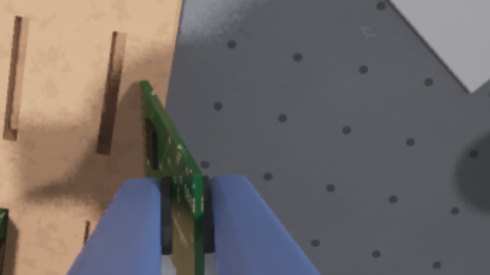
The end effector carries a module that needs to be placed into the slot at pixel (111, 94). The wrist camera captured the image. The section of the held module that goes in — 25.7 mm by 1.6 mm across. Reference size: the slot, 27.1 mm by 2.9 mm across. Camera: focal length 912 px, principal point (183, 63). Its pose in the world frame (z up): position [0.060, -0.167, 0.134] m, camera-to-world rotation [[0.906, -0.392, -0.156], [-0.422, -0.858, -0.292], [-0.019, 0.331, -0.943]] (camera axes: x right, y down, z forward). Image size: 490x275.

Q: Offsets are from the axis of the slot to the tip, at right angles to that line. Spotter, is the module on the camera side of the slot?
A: No
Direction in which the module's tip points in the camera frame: [-0.22, -0.31, 0.93]
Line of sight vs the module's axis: 25.1°
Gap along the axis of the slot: 3.0 mm

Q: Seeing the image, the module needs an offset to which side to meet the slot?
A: The left

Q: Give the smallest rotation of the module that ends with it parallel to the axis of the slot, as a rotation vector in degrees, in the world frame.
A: [-5, -13, 0]
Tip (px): (146, 139)

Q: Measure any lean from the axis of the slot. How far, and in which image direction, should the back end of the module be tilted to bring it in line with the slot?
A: 13.5° to the left

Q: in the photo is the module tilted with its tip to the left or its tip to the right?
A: left

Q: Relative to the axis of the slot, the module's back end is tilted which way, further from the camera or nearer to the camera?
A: Nearer

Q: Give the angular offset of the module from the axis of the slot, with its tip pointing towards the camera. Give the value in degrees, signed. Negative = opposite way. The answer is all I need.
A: -3.9
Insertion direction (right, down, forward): [0.02, -0.33, 0.94]
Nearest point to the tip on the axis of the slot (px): (109, 100)

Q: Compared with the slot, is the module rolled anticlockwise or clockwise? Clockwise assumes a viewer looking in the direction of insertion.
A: Anticlockwise

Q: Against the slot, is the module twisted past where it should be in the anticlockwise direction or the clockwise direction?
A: anticlockwise
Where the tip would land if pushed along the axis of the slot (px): (147, 133)

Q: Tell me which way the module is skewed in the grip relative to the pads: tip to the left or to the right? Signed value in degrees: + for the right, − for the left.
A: -11.8

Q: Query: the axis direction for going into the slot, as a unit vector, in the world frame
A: [0.00, 0.00, -1.00]
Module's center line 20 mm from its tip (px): (166, 181)

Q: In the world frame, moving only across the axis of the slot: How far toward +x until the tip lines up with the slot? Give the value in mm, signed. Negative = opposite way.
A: -2.9
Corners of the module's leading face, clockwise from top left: (139, 80), (147, 79), (152, 196), (144, 197)
